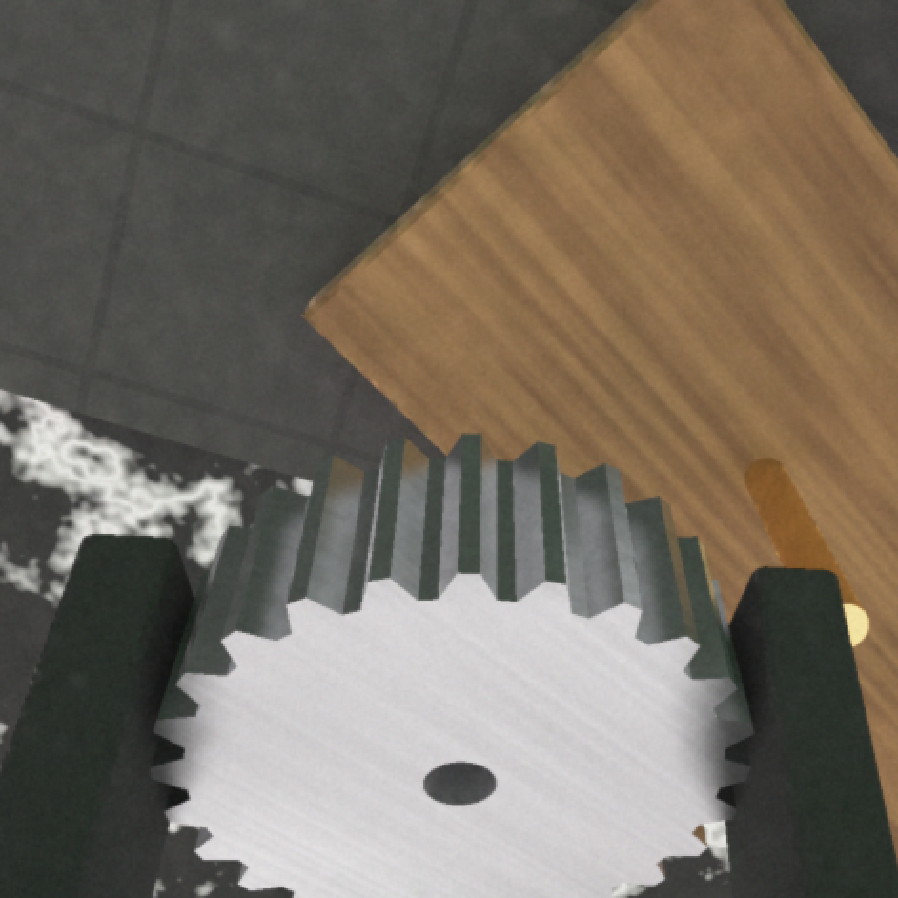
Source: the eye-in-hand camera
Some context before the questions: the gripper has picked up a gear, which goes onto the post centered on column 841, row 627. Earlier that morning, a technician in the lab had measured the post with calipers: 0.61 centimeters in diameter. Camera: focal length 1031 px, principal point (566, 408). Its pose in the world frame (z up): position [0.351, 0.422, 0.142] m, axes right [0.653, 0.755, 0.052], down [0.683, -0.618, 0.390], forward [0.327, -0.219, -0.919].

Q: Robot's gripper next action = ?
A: Swing the gear's back end 3 degrees to the right and 13 degrees toward the viewer, pivoting on its leading end. Move the gear 39 mm to the right and 15 mm away from the viewer. Then slide it straight on.
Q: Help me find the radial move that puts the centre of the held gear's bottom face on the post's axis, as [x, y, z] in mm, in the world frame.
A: [31.2, 27.8, 0.0]
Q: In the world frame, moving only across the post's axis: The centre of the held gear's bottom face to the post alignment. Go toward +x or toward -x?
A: +x
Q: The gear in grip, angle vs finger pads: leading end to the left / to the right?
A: left
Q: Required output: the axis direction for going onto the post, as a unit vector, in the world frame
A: [0.00, 0.00, -1.00]
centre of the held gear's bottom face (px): (464, 637)
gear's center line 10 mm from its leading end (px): (461, 720)
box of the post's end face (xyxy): [814, 604, 868, 650]
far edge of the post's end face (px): (844, 649)
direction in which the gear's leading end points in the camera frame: [-0.06, -0.59, 0.80]
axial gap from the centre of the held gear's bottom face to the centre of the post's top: 7 mm
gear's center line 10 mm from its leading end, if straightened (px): (459, 702)
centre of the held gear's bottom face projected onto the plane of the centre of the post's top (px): (466, 596)
